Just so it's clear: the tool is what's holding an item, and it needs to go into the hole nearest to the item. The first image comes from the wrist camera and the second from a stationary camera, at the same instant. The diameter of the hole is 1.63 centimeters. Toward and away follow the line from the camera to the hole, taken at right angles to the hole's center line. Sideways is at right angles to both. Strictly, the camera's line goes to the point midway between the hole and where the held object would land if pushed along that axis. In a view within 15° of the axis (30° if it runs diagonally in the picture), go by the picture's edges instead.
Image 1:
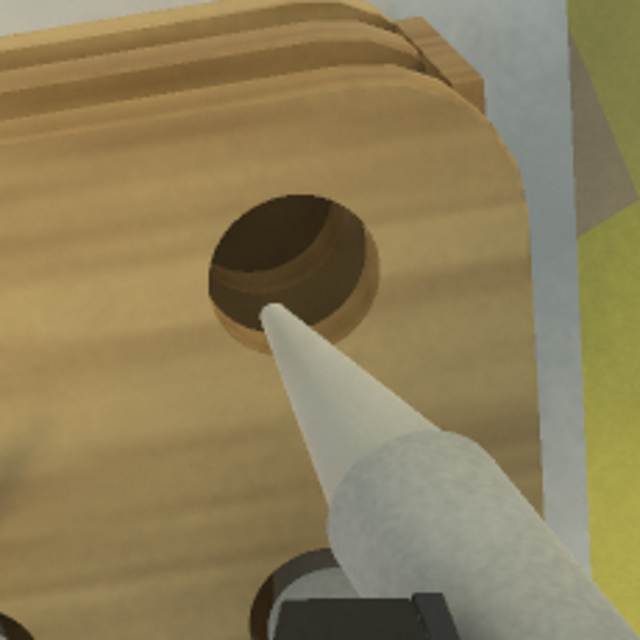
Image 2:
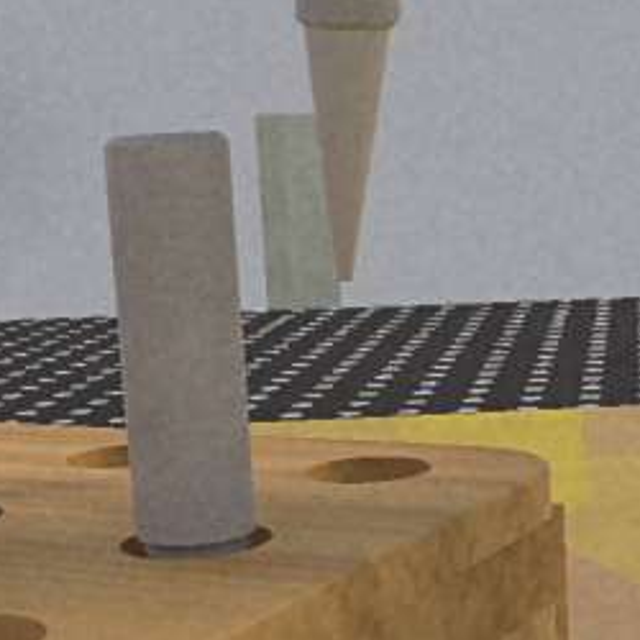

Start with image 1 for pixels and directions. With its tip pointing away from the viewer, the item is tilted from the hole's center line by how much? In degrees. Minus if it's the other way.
-7

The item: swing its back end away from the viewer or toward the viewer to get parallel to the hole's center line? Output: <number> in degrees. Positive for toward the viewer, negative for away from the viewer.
+7

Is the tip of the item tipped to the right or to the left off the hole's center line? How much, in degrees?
left, 6 degrees

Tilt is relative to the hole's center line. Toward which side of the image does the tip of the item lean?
Left

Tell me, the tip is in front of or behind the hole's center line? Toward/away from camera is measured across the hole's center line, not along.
in front

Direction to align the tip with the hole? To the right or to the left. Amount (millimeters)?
right, 3.1 mm

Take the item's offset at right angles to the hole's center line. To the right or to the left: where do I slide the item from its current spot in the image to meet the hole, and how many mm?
To the right, 3.1 mm
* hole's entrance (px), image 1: [294, 277]
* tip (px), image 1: [272, 314]
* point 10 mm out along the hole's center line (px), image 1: [314, 316]
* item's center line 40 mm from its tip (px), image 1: [456, 568]
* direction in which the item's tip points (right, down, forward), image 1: [-0.19, -0.46, 0.87]
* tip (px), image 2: [344, 279]
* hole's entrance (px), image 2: [367, 469]
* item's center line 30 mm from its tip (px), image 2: [347, 38]
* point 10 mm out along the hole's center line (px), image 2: [362, 390]
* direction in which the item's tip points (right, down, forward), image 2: [-0.03, 0.95, 0.33]
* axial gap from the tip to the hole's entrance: 23.1 mm
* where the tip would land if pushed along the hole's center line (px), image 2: [354, 457]
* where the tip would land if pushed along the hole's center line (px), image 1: [230, 224]

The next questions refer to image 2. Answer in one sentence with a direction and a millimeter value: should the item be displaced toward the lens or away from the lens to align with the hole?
It should be displaced 8.0 mm toward the lens.

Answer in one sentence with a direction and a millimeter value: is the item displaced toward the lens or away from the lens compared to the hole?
It is displaced 8.0 mm away from the lens.
